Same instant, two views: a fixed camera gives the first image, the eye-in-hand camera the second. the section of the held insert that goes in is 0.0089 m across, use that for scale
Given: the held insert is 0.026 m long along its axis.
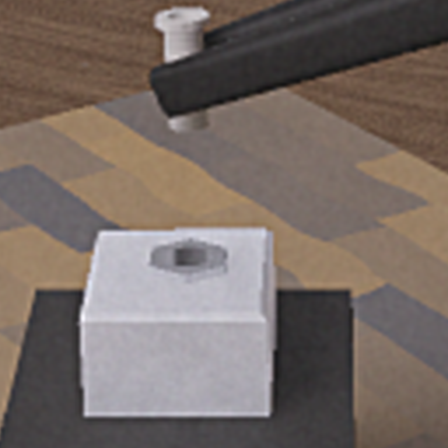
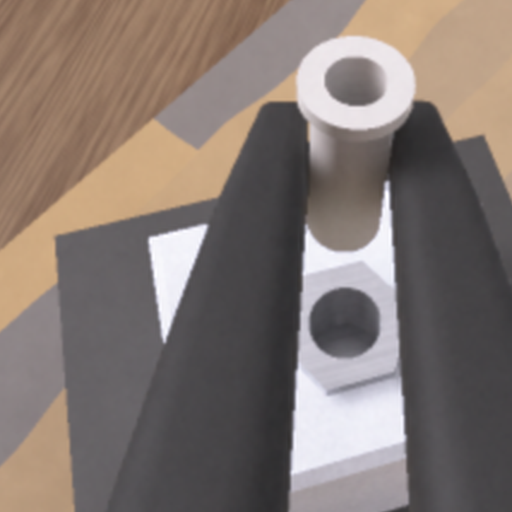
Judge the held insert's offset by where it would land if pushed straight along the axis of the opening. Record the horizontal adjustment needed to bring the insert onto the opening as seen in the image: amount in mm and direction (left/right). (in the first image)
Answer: 2 mm left
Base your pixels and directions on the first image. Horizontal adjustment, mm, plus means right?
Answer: -2 mm
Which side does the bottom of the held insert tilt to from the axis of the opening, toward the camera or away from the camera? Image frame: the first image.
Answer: Toward
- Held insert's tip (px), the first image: (189, 125)
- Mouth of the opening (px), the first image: (188, 256)
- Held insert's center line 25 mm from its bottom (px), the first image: (182, 19)
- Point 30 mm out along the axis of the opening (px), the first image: (183, 136)
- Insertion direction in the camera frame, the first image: [0.05, 0.94, 0.34]
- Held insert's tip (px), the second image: (343, 219)
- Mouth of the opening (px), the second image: (345, 322)
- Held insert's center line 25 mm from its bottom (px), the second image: (355, 86)
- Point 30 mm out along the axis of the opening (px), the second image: (344, 219)
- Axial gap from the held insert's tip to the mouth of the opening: 33 mm
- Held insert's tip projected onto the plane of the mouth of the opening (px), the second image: (344, 333)
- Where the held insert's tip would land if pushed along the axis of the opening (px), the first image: (194, 257)
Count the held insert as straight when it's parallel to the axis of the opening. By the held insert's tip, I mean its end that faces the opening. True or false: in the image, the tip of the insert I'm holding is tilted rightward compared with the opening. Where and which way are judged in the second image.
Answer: False
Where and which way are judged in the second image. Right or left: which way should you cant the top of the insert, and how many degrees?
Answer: Left, 3.1 degrees
